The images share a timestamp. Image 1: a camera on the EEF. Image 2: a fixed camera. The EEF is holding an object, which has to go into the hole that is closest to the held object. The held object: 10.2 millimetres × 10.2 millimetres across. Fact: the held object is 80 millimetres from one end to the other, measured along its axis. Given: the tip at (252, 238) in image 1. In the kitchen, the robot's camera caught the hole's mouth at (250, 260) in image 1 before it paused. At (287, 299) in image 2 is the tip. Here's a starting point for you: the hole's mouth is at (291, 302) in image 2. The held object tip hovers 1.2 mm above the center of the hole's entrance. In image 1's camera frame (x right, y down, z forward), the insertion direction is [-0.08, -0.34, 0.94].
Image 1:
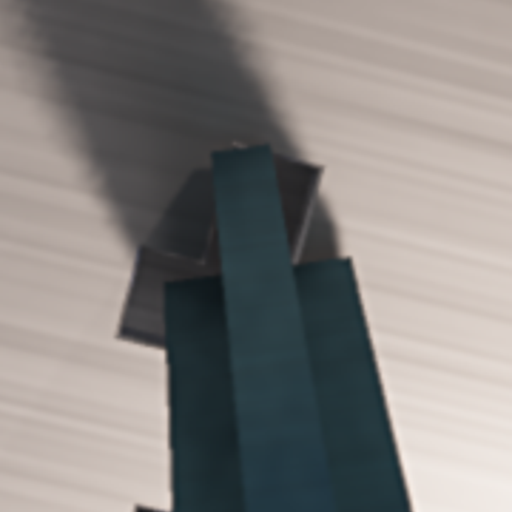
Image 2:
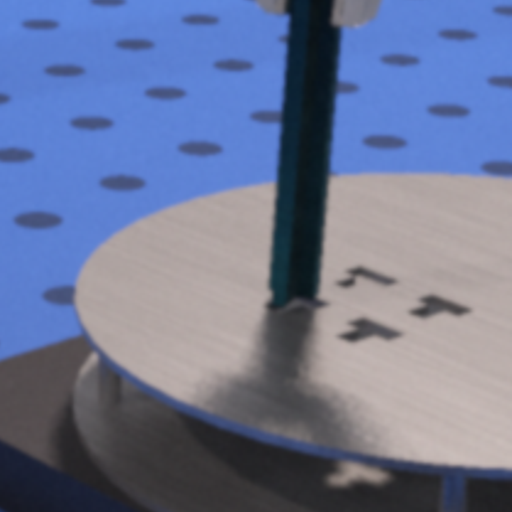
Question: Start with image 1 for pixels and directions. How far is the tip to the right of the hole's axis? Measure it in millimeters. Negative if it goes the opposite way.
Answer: 0
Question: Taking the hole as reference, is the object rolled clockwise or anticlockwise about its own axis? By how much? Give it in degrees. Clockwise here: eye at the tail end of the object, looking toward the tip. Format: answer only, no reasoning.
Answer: Anticlockwise, 23 degrees
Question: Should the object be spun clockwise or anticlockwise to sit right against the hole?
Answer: clockwise
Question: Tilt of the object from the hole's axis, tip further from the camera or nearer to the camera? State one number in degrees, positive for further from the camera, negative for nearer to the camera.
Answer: 1
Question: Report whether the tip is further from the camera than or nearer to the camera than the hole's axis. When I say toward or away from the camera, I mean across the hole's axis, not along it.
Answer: Nearer
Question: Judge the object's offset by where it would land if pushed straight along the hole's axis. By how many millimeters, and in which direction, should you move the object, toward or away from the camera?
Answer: 1 mm away from the camera
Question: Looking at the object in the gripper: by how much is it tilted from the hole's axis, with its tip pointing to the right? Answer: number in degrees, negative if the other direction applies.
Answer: 2
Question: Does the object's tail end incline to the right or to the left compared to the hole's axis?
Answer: Left
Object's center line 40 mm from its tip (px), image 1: (285, 473)
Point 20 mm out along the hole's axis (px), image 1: (280, 370)
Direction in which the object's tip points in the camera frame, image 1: [-0.04, -0.33, 0.94]
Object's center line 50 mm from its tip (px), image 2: (305, 69)
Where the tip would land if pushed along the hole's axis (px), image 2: (287, 304)
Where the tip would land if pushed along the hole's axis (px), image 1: (251, 232)
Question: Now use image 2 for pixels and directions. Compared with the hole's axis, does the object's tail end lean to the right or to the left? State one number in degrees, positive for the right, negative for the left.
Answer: 2
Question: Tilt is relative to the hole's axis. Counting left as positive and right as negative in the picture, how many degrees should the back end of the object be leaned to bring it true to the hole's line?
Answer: 2°
